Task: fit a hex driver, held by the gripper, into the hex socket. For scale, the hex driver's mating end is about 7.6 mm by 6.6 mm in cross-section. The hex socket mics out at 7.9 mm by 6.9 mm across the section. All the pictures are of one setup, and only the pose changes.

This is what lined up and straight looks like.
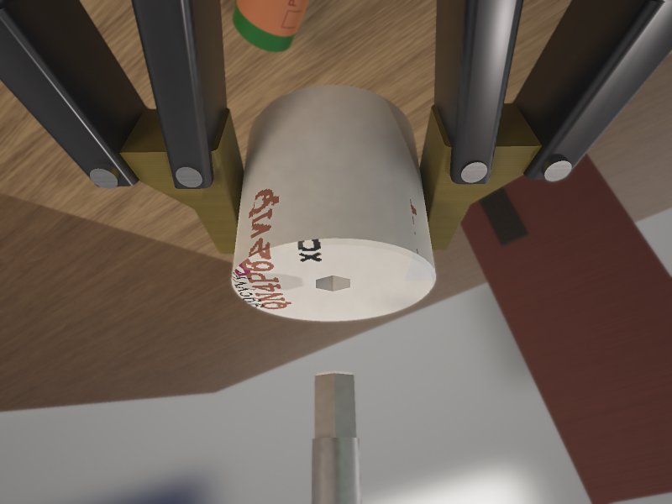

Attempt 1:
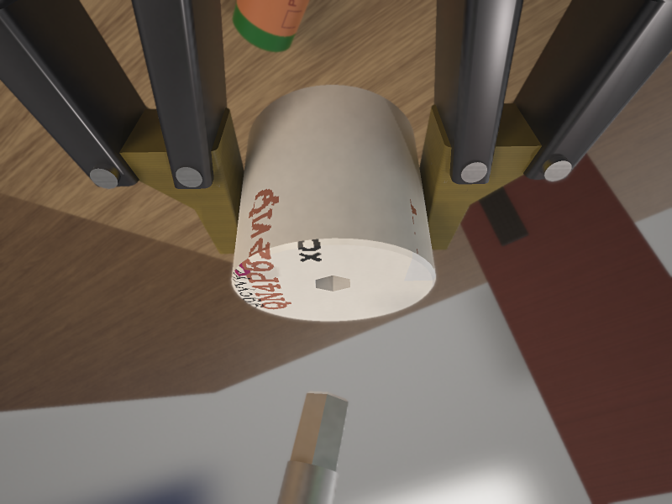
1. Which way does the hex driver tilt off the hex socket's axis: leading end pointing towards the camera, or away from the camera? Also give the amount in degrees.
away, 7.4°
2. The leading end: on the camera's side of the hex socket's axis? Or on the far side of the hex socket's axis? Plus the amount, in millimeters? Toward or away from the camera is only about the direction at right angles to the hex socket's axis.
camera's side, 4.1 mm

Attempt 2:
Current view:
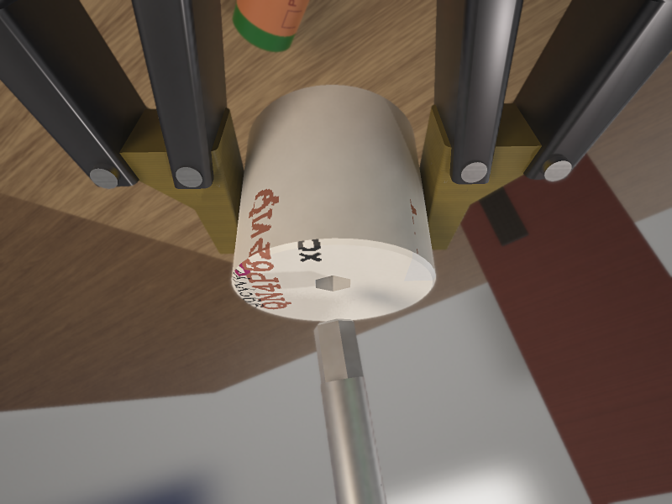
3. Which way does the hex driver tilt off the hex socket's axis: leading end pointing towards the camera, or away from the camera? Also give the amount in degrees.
towards, 5.5°
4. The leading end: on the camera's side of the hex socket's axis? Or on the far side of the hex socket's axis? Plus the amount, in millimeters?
camera's side, 1.8 mm

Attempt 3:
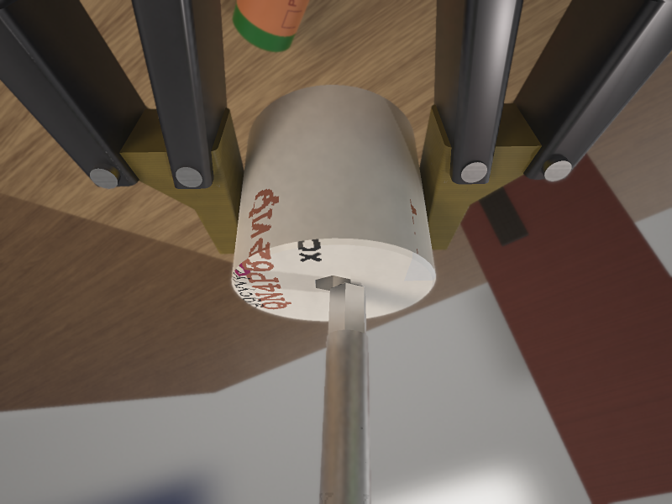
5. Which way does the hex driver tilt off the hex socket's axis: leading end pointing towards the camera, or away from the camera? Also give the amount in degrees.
away, 7.1°
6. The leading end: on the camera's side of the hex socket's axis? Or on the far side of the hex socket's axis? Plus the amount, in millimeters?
far side, 2.3 mm

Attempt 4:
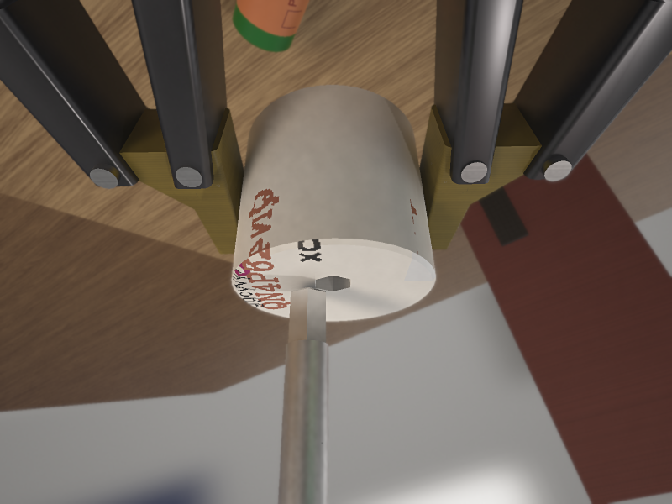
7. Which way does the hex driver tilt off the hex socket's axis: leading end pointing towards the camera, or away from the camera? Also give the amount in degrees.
away, 0.4°
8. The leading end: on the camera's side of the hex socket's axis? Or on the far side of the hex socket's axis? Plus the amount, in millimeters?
far side, 0.2 mm
